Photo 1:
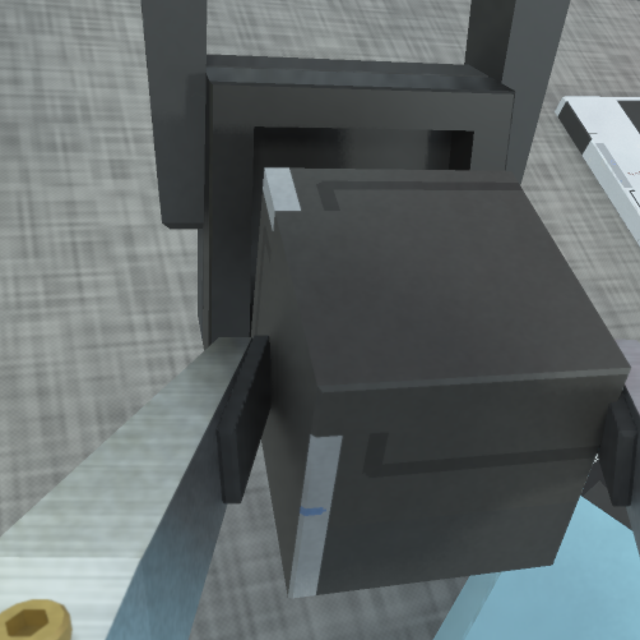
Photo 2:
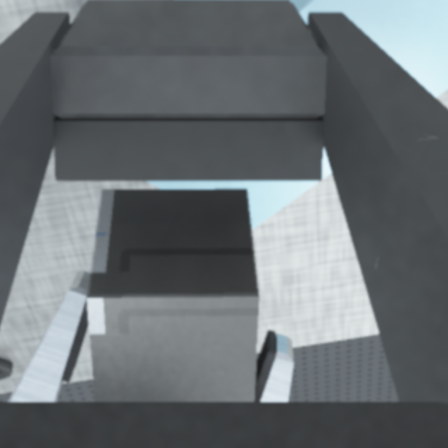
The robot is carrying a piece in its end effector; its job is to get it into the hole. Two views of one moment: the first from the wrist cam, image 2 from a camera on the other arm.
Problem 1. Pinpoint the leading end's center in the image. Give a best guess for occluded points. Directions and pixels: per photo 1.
(374, 269)
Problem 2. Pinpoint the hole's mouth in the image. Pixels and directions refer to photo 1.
(361, 235)
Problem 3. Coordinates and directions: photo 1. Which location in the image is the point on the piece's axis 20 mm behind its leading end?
(410, 370)
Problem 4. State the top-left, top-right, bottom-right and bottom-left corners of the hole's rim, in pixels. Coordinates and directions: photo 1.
(254, 126), (474, 130), (452, 328), (249, 338)
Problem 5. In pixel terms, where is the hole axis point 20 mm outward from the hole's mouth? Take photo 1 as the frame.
(393, 284)
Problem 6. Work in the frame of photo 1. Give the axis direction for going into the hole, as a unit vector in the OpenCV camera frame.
[-0.29, -0.38, 0.88]
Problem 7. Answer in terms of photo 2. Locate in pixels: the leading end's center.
(173, 237)
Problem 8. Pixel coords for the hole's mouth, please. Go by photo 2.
(188, 137)
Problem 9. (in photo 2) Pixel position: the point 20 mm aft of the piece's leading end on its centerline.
(174, 310)
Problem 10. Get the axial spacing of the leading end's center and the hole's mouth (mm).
20
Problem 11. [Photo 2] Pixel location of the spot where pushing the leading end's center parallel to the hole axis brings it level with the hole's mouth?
(173, 141)
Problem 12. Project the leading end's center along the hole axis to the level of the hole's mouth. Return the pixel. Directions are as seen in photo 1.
(343, 220)
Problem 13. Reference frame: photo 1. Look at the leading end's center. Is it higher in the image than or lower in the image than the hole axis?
higher
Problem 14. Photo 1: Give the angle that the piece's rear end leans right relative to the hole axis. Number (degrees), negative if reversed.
-1
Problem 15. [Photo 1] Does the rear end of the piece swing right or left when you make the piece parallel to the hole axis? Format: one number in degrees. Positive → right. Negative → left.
1
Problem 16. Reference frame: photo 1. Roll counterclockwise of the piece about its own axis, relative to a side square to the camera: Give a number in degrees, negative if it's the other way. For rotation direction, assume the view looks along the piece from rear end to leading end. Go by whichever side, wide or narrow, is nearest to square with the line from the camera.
-23
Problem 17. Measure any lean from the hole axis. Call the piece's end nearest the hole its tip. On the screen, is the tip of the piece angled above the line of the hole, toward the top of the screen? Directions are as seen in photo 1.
Yes
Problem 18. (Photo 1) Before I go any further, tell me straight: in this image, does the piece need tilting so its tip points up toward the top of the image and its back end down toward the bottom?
No
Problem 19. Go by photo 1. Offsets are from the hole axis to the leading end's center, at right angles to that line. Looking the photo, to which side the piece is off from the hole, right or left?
Left
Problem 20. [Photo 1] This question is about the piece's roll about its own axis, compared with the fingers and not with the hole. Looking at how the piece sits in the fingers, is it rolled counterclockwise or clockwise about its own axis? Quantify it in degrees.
10° clockwise
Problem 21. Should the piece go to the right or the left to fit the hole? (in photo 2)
It should go to the right.
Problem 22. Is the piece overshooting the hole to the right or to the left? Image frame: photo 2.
left
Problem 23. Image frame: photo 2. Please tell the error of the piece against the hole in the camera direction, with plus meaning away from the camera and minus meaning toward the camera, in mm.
-2 mm
